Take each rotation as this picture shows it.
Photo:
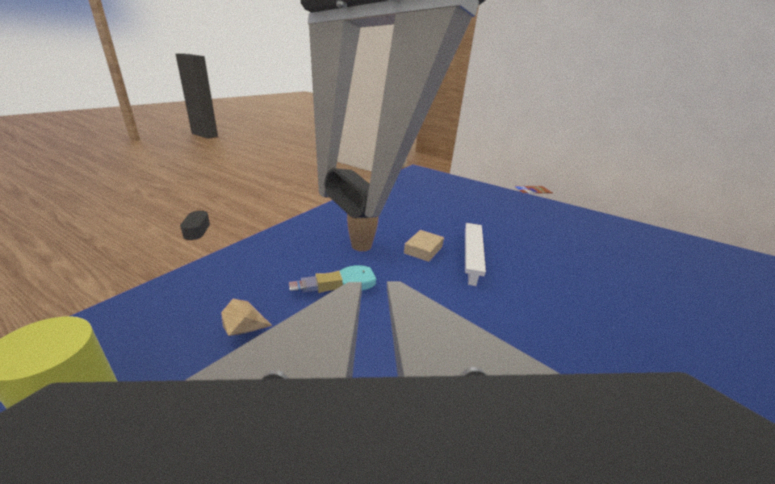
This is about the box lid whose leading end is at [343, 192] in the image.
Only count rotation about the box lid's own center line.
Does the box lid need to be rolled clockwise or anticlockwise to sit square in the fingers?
anticlockwise
